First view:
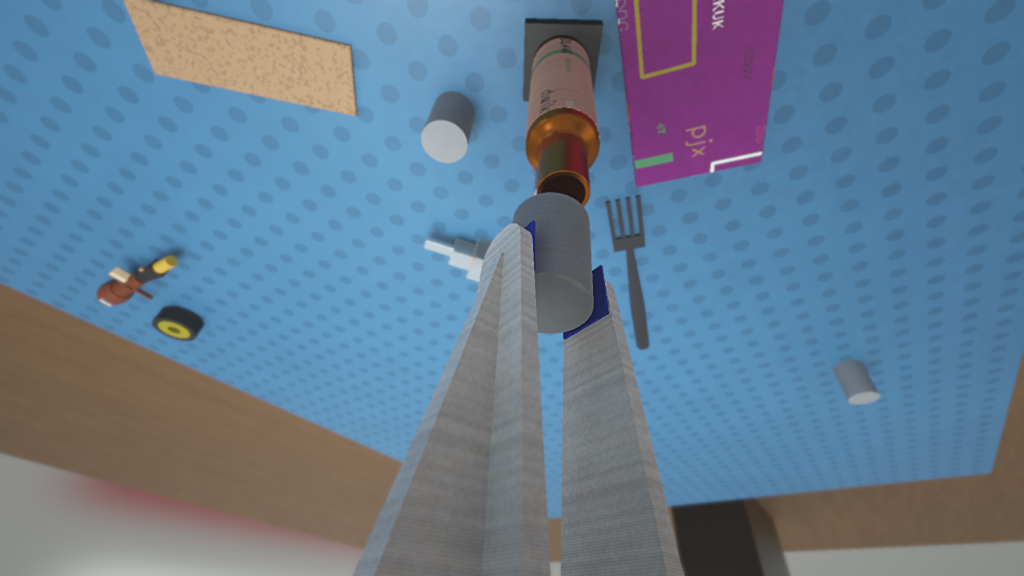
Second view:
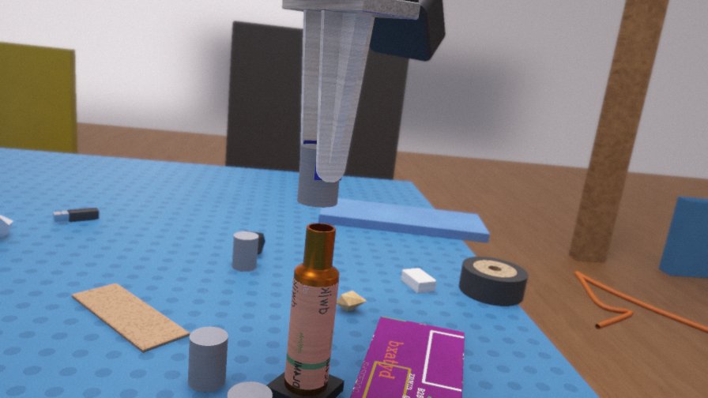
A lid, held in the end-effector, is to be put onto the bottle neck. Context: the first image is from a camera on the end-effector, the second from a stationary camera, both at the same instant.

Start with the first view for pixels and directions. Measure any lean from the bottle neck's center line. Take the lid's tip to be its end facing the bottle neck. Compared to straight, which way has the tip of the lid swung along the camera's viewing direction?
Away from the camera
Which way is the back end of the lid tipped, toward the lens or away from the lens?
Toward the lens
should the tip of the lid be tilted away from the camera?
no
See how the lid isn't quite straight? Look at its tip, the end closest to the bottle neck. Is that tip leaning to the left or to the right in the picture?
Right
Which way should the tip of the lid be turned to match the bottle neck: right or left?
Left
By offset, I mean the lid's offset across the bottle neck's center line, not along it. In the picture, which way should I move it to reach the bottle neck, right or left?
right
